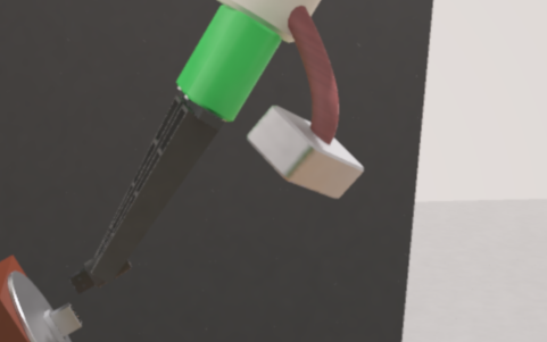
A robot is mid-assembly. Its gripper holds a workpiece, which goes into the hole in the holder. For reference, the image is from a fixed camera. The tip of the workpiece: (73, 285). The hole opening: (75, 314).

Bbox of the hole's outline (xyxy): [70, 304, 80, 324]
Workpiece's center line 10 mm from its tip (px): (87, 277)
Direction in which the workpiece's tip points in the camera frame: [-0.87, 0.49, 0.06]
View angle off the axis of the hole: 80 deg
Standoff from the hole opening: 7.9 mm
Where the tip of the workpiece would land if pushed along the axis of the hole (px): (62, 291)
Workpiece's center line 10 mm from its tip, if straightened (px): (87, 277)
